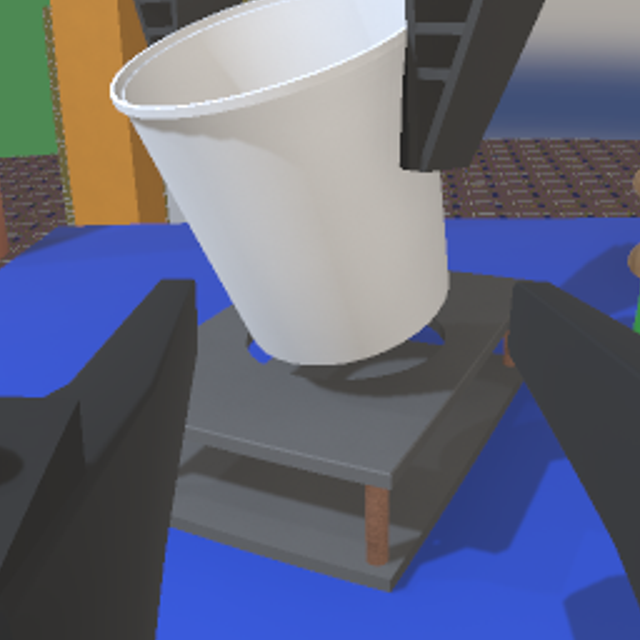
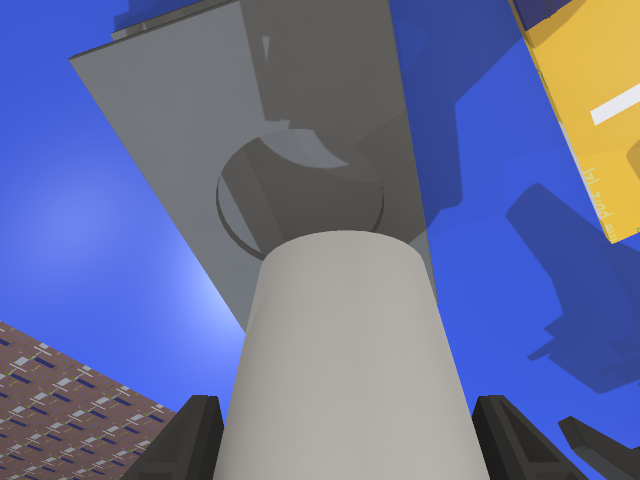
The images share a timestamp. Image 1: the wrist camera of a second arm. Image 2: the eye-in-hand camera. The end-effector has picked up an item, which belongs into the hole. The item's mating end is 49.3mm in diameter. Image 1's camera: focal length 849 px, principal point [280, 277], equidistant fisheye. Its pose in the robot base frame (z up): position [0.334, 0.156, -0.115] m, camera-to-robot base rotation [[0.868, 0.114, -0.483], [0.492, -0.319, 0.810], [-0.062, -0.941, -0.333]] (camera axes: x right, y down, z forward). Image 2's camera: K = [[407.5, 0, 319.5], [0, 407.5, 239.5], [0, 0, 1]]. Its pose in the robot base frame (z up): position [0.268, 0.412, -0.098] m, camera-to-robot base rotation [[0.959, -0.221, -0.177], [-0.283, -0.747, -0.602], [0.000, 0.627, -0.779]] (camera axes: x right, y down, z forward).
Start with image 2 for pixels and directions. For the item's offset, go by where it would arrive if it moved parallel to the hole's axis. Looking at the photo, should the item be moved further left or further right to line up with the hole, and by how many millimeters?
Further left, 13 mm
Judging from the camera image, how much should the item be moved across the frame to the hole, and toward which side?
13 mm toward the left
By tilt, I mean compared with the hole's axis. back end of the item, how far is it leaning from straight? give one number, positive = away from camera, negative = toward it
+18°
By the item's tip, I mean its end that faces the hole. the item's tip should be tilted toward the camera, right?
no
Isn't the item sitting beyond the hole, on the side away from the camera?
Yes
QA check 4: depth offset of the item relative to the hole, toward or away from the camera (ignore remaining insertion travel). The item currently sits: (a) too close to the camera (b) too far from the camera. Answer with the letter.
b
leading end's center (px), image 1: [347, 297]
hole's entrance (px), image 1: [345, 335]
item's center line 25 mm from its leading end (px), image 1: [320, 208]
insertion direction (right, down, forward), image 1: [0.06, 0.94, 0.33]
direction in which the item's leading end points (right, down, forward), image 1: [0.28, 0.81, 0.52]
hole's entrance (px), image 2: [300, 208]
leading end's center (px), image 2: [341, 275]
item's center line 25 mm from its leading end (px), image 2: [344, 357]
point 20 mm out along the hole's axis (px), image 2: [297, 248]
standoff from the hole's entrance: 18 mm
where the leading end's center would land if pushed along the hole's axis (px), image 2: [339, 239]
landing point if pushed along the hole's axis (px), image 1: [349, 364]
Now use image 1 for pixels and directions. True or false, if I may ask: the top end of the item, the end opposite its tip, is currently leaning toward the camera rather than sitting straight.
True
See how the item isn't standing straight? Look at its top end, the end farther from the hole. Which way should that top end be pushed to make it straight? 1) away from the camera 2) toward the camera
1
